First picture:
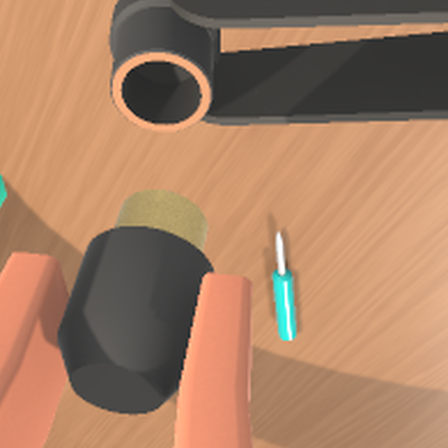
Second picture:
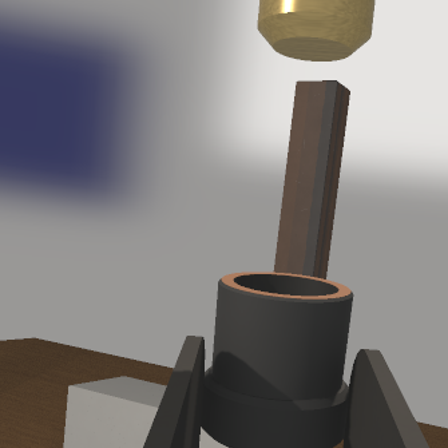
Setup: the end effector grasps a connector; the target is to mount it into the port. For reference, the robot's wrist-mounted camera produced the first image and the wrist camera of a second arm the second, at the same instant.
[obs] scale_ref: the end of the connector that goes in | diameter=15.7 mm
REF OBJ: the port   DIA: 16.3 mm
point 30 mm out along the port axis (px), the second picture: (307,78)
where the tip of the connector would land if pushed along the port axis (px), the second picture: (287,287)
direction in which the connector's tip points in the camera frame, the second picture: [-0.10, 0.99, 0.11]
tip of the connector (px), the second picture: (312,49)
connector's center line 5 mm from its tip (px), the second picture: (316,12)
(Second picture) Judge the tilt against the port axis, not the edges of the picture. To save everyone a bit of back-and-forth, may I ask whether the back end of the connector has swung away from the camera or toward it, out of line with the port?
Away
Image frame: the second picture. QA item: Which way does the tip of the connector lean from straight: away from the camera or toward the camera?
The tip leans 9° toward the camera.
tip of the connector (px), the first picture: (166,211)
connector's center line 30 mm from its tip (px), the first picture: (129,348)
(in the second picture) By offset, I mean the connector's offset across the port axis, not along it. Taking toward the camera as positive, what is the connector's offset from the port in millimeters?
3 mm
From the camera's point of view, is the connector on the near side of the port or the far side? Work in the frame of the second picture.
The near side.
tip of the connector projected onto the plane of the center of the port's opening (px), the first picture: (174,93)
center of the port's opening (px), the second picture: (286,284)
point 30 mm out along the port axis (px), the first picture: (153,198)
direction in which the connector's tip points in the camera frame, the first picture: [0.11, -0.79, 0.60]
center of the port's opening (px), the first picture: (161,93)
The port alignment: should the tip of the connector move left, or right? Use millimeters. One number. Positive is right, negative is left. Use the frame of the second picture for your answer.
0
